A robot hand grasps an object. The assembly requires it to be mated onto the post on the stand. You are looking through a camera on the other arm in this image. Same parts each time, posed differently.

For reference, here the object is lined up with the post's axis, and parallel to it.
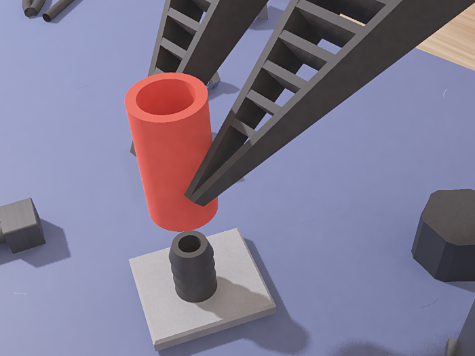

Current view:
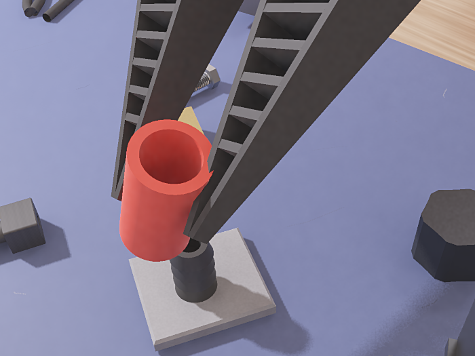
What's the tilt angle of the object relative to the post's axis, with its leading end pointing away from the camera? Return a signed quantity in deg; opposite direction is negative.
+18
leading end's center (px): (155, 229)

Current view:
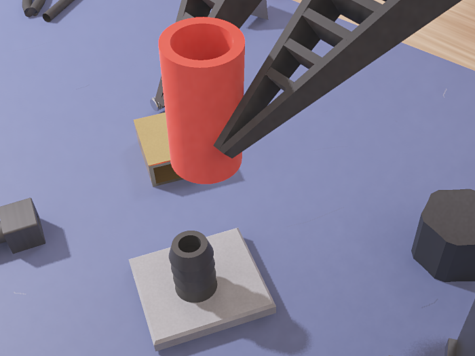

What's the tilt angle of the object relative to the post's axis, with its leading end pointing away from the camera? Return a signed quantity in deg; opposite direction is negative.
+4
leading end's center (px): (206, 158)

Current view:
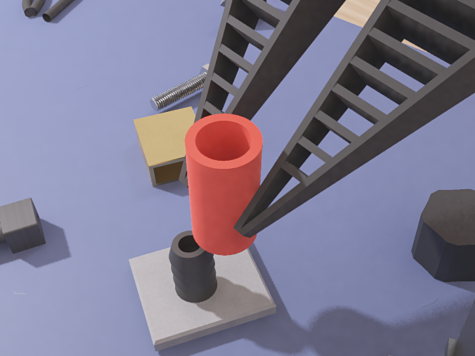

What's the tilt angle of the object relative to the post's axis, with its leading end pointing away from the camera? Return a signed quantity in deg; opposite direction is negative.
+5
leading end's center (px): (225, 229)

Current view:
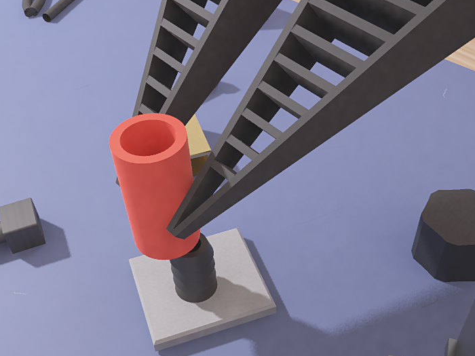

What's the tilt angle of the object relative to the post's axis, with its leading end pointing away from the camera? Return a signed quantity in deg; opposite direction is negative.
0
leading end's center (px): (167, 234)

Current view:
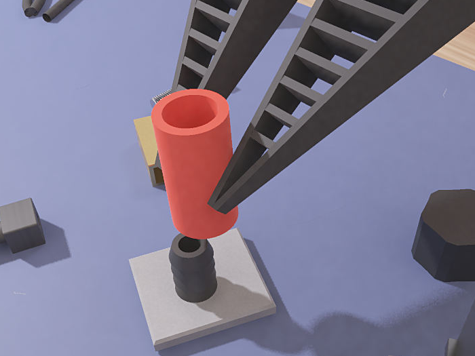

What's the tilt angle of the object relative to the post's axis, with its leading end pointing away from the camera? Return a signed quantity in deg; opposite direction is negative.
-2
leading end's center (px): (205, 215)

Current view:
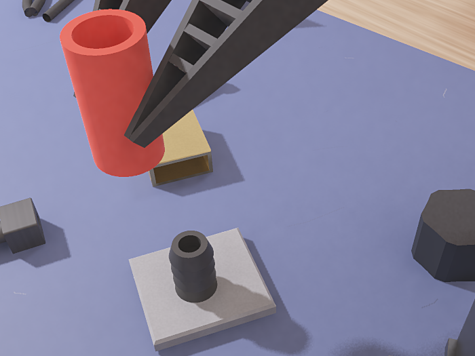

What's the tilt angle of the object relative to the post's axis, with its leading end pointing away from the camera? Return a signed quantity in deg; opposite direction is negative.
+1
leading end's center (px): (129, 153)

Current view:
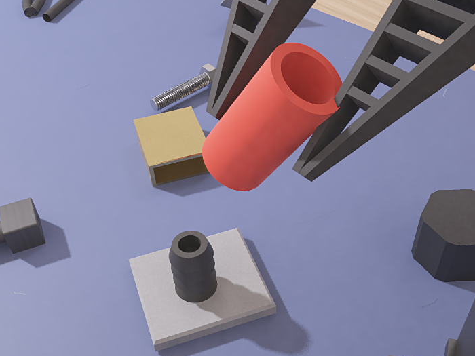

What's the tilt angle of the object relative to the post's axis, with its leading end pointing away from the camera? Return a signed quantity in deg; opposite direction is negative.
+18
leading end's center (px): (234, 160)
